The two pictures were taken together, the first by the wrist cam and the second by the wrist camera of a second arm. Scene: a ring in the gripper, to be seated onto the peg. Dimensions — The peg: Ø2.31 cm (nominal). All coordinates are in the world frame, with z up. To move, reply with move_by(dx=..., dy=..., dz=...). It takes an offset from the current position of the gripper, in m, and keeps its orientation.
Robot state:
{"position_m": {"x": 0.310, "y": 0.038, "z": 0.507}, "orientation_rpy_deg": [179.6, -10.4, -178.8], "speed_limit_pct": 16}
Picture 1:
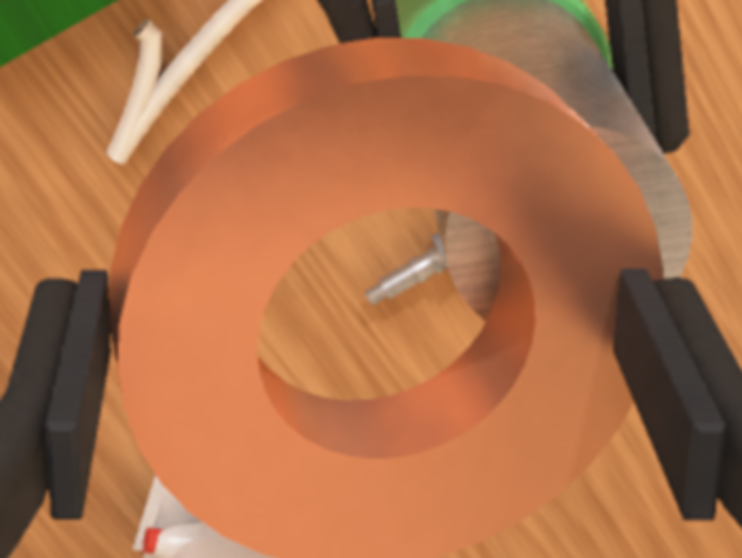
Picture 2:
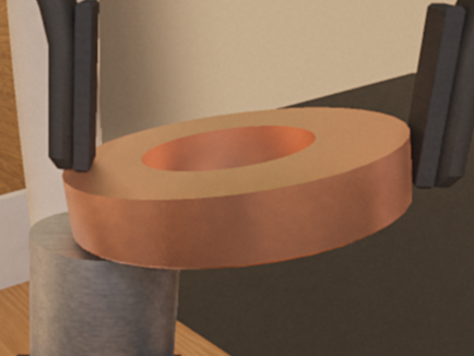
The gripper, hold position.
move_by(dx=0.000, dy=0.000, dz=0.000)
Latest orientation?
[179.6, -10.4, -178.8]
